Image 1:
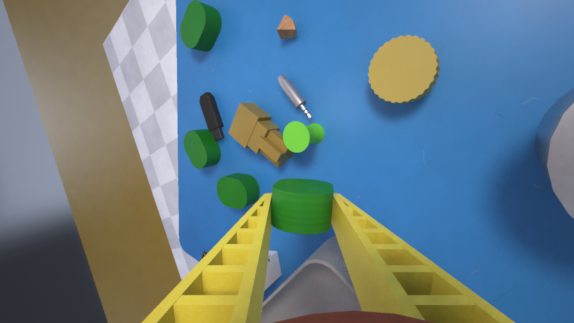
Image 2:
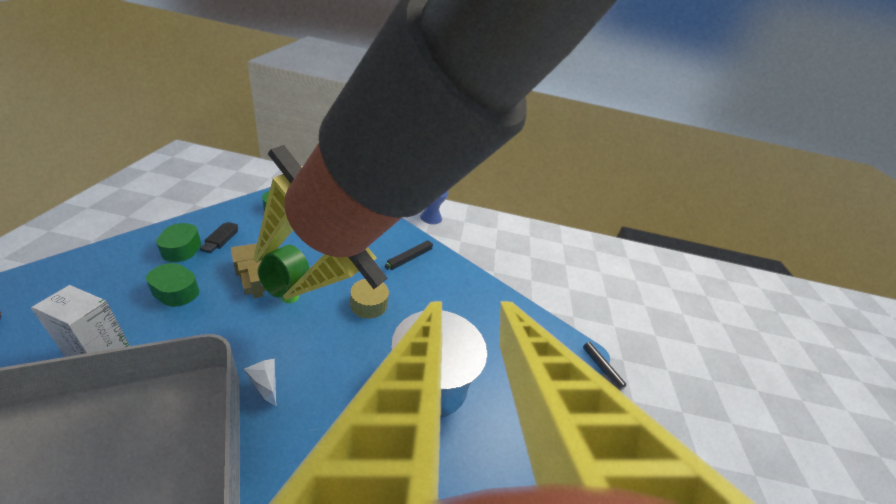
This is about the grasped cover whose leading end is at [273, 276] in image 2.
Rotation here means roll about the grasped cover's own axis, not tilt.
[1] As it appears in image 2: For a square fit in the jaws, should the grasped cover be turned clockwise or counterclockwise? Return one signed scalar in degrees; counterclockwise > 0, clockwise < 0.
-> -9

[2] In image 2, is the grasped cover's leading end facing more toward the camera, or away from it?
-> toward
